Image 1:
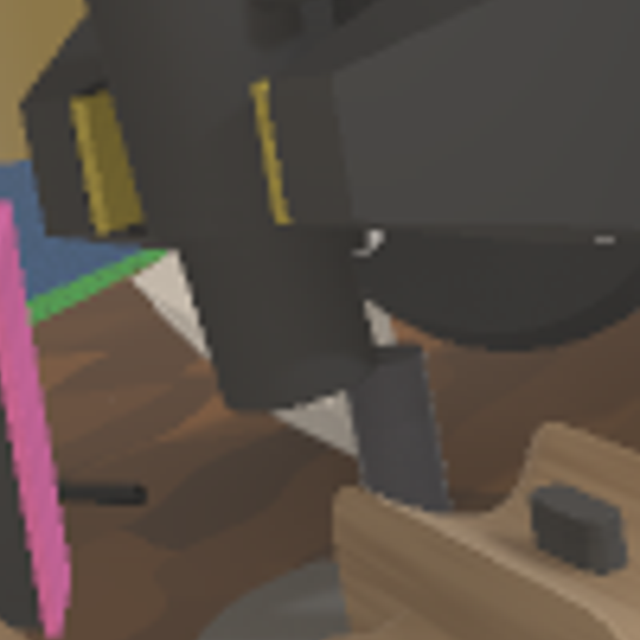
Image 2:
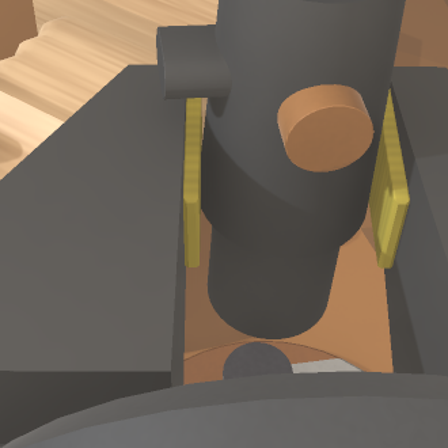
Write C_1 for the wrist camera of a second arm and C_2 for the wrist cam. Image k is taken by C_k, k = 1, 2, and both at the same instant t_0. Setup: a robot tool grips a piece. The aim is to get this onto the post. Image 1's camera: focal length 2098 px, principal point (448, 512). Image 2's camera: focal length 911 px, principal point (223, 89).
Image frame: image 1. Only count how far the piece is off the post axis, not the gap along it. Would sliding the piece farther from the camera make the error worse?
No
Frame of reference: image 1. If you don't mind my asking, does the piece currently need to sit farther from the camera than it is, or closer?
farther
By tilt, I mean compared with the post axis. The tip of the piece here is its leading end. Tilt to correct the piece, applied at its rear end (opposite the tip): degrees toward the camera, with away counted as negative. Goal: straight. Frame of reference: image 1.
-2°
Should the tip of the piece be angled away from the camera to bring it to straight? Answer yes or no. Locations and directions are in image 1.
no
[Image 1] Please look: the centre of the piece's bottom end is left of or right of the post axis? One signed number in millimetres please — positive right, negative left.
-8.9
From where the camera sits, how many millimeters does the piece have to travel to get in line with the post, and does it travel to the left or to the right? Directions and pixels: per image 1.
8.9 mm, to the right
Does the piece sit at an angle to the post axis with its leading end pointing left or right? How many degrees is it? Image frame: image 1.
right, 5°
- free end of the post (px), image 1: (381, 355)
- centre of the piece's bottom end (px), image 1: (302, 382)
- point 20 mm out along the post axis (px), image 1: (348, 175)
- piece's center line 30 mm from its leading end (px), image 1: (221, 105)
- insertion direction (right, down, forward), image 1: [0.17, 0.93, 0.32]
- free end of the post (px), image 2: (258, 373)
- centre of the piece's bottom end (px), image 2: (267, 289)
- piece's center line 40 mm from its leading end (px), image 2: (301, 65)
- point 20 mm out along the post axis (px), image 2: (264, 286)
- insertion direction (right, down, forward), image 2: [-0.01, 0.72, 0.69]
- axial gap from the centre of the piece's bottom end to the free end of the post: 0.9 mm
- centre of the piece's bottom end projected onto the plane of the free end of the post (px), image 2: (267, 293)
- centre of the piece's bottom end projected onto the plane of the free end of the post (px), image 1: (303, 390)
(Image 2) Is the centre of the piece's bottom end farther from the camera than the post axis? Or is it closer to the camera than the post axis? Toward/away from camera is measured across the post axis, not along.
farther
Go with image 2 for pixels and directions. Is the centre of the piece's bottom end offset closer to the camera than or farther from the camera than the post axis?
farther
